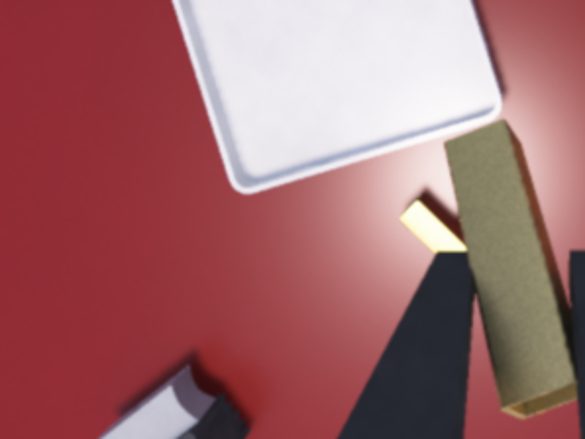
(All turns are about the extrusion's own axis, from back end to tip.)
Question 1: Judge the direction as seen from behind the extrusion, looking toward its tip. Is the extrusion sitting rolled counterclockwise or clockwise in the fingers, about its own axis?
counterclockwise
